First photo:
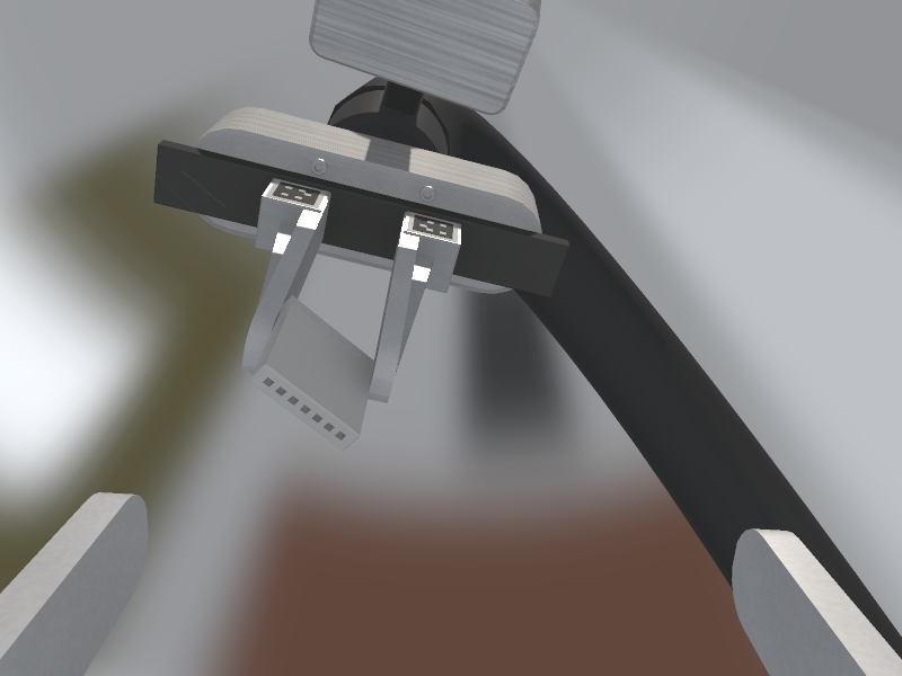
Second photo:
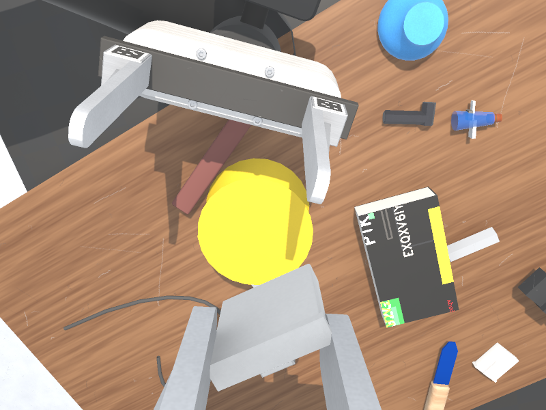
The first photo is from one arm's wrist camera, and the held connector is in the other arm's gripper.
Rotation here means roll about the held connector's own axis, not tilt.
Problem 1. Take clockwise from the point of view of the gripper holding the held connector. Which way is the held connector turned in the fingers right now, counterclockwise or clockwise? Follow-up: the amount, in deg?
counterclockwise, 30°

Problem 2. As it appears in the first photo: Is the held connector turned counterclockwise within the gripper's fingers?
no
